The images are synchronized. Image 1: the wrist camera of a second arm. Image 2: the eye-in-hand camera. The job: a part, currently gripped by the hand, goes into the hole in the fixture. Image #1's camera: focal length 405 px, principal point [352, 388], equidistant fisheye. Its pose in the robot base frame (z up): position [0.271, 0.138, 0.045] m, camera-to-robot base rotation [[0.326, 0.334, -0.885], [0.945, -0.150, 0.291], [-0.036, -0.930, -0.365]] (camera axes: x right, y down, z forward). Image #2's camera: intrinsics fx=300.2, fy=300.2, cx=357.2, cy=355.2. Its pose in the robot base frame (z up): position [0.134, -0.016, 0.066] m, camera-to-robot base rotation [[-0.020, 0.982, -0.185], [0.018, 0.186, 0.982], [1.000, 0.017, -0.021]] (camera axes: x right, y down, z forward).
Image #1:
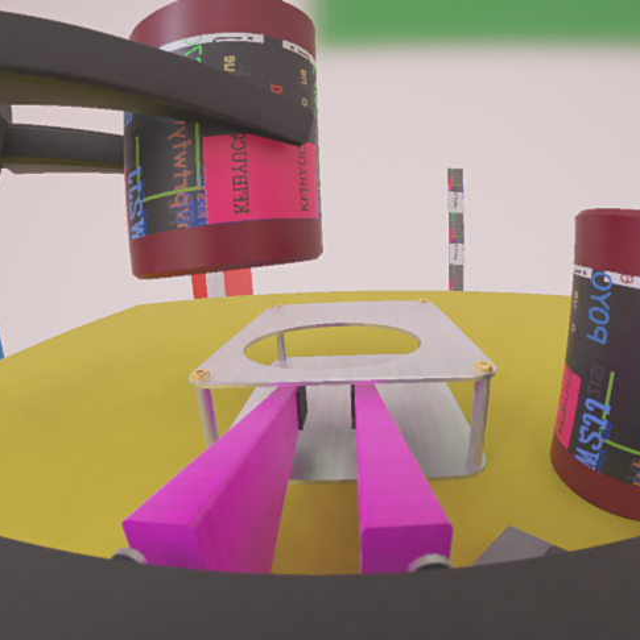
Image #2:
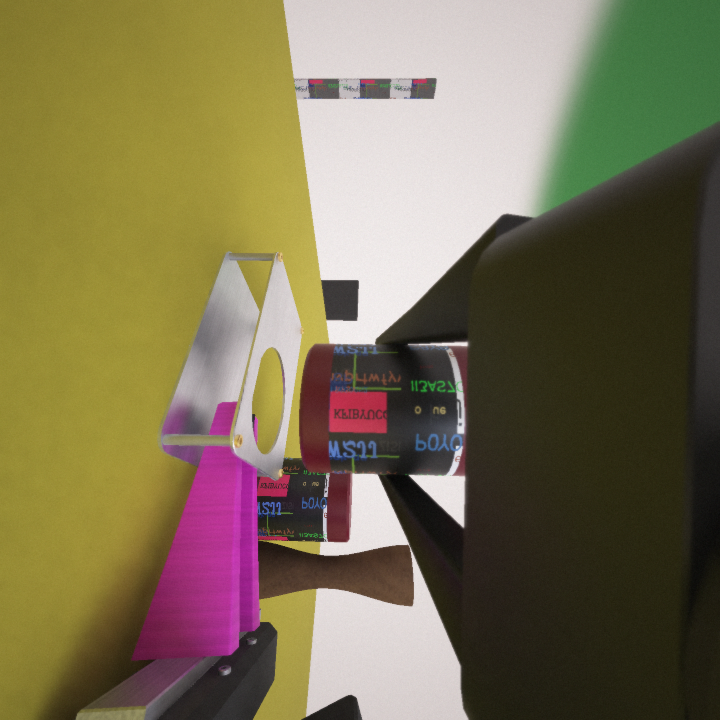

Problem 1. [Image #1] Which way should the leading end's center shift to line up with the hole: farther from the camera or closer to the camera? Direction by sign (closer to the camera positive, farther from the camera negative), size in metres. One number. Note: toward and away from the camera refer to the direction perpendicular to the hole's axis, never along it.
-0.010
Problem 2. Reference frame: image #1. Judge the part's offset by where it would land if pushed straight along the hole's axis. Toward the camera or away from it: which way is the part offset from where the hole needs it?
Toward
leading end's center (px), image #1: [227, 265]
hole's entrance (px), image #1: [331, 341]
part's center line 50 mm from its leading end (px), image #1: [220, 124]
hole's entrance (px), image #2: [271, 399]
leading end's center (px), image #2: [311, 405]
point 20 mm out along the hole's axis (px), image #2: [302, 400]
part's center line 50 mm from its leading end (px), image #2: [407, 407]
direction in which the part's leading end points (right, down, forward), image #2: [-1.00, -0.02, 0.02]
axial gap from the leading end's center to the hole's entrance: 0.032 m
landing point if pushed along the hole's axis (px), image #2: [250, 404]
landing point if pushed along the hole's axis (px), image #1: [237, 356]
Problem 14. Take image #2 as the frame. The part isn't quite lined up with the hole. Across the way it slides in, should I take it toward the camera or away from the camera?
away
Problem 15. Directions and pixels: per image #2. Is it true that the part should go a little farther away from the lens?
Yes
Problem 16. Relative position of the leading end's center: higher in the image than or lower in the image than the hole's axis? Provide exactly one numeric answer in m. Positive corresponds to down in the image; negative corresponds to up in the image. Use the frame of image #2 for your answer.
0.003
